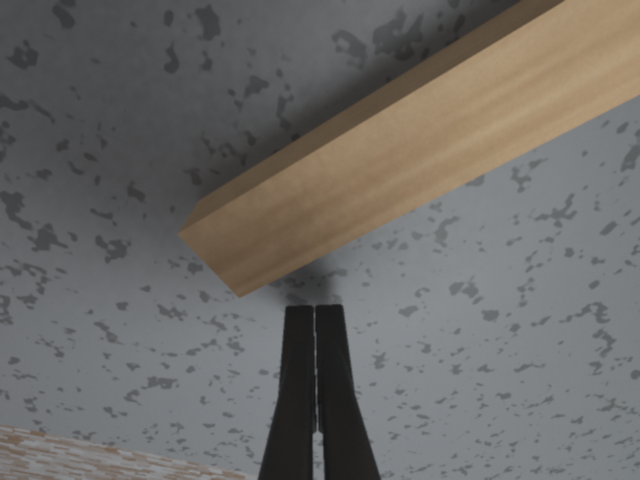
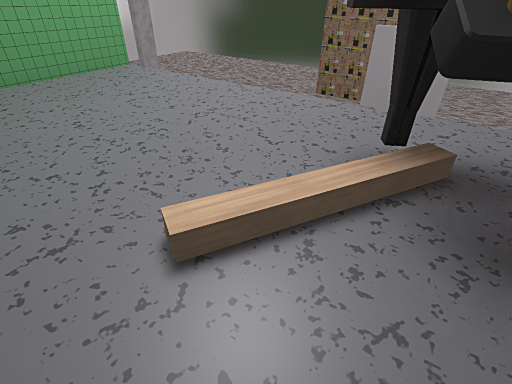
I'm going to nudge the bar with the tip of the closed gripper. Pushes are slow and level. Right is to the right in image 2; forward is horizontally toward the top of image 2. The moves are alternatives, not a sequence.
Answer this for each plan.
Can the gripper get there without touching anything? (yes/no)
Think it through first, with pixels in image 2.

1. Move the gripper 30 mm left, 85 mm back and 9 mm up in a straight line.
Path of the gripper's tip: [393, 142] to [402, 185]
Height above the table: 10 mm to 19 mm
After 22 mm, a finger hits the bar at [411, 147].
Answer: no

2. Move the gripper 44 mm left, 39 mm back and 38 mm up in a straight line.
Path of the gripper's tip: [393, 142] to [366, 114]
Height above the table: 10 mm to 48 mm
Nothing is in the way.
Answer: yes

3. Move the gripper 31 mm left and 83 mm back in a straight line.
Path of the gripper's tip: [393, 142] to [394, 195]
Height above the table: 10 mm to 10 mm
After 24 mm, a finger hits the bar at [410, 147].
Answer: no

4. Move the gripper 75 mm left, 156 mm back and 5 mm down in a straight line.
Path of the gripper's tip: [393, 142] to [356, 296]
Height above the table: 10 mm to 5 mm
After 25 mm, a finger hits the bar at [407, 148].
Answer: no
